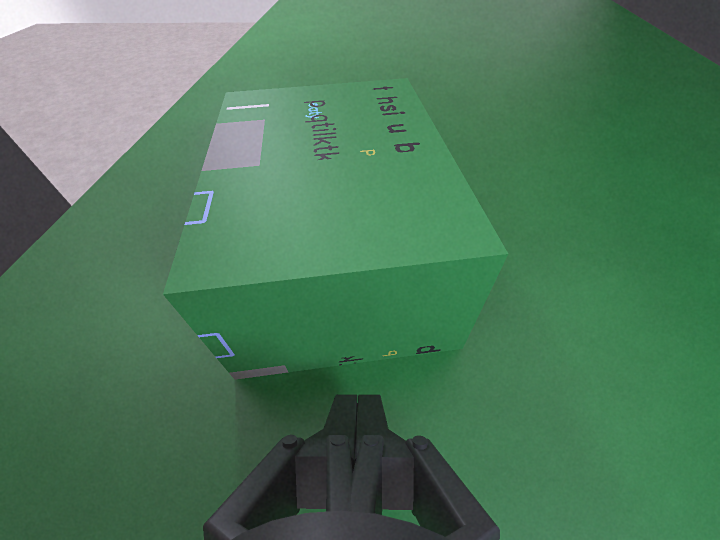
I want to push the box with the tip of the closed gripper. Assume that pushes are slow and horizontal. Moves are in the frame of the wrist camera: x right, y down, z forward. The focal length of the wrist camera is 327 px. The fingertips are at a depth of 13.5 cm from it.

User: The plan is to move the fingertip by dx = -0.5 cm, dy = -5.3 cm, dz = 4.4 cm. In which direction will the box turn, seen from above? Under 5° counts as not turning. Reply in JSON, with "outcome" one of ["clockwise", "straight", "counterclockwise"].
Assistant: {"outcome": "straight"}

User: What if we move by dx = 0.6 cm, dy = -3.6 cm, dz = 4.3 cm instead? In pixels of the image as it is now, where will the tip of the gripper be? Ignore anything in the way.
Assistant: [369, 314]

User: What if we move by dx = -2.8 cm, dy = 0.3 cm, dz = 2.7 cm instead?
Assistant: [302, 396]

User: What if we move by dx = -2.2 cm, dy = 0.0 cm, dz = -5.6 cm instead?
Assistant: [265, 515]
